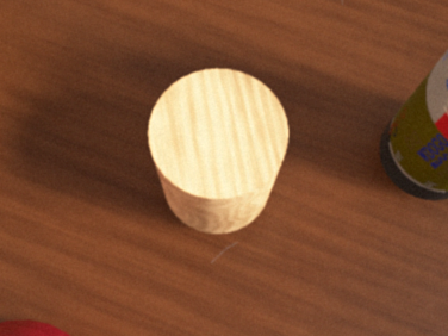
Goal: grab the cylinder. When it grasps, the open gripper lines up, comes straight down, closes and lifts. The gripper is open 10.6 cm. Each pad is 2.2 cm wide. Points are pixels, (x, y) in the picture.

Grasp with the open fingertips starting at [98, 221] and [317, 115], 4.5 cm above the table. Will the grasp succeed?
Yes
